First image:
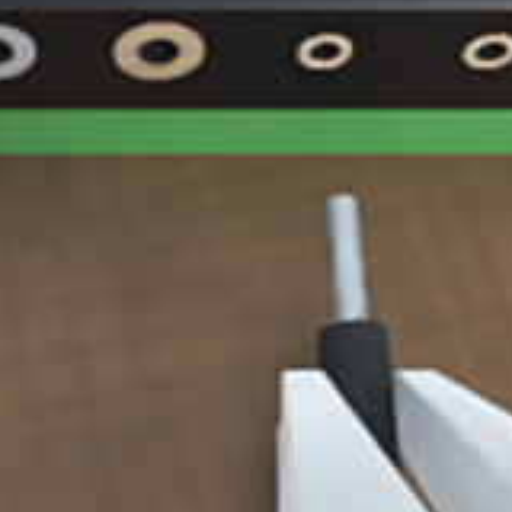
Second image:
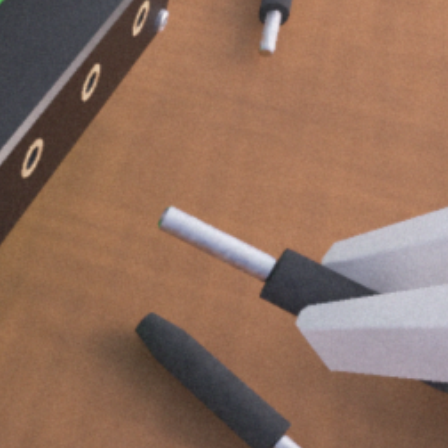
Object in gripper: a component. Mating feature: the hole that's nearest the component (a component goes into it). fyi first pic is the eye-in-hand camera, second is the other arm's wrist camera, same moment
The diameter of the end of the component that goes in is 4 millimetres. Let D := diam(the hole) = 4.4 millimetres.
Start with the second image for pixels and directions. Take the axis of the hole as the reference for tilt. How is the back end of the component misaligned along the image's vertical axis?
Tilted down

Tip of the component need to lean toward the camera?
No

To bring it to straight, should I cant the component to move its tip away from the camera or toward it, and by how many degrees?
Tip away from the camera, 4°
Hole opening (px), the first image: (325, 51)
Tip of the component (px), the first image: (340, 199)
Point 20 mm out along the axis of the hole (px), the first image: (338, 179)
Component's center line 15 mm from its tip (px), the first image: (350, 309)
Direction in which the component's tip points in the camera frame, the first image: [0.00, -0.91, 0.41]
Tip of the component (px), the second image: (161, 215)
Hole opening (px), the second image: (32, 157)
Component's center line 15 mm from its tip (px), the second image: (254, 262)
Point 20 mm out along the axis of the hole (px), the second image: (145, 207)
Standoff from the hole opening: 22.8 mm
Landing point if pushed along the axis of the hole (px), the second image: (32, 158)
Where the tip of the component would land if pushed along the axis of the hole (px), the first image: (324, 52)
